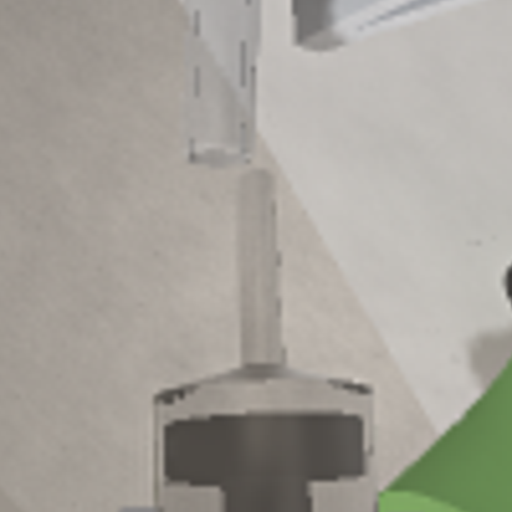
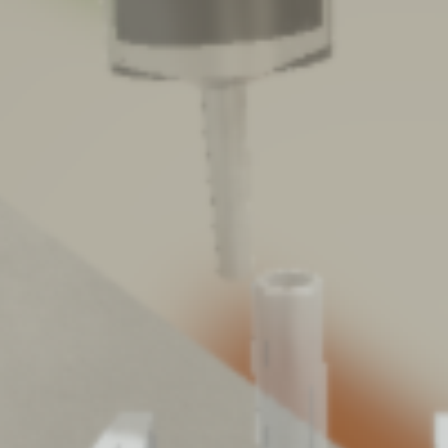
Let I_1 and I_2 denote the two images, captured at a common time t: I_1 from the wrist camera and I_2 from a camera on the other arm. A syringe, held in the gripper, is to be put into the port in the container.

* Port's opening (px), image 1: [217, 158]
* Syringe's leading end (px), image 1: [256, 174]
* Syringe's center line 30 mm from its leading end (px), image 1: [264, 445]
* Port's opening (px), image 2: [287, 279]
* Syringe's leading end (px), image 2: [235, 274]
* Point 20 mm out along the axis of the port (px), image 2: [285, 102]
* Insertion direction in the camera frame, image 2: [-0.02, 0.89, 0.46]
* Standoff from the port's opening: 0.6 mm
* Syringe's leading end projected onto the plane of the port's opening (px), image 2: [235, 278]
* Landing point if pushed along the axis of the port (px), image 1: [256, 169]
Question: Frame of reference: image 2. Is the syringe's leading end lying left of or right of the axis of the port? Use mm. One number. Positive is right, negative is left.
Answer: -5.8
